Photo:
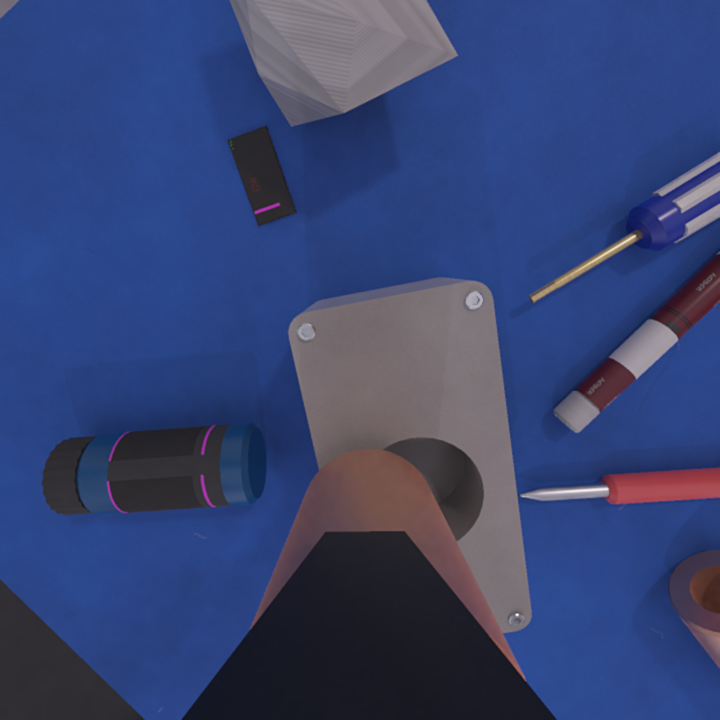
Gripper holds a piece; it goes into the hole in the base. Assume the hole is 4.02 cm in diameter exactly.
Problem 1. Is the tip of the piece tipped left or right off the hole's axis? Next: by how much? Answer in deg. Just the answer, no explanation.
Left, 1.5°
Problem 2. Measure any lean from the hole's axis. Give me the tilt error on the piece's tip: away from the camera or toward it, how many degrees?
Away from the camera, 11.3°
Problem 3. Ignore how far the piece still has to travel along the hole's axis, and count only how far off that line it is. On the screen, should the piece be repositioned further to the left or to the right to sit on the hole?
It should be repositioned further to the right.
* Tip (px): [368, 515]
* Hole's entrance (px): [420, 497]
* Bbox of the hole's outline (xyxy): [356, 437, 483, 552]
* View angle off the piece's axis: 21.0°
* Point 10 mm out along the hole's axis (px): [424, 515]
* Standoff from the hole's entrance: 9 mm
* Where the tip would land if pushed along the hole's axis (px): [368, 499]
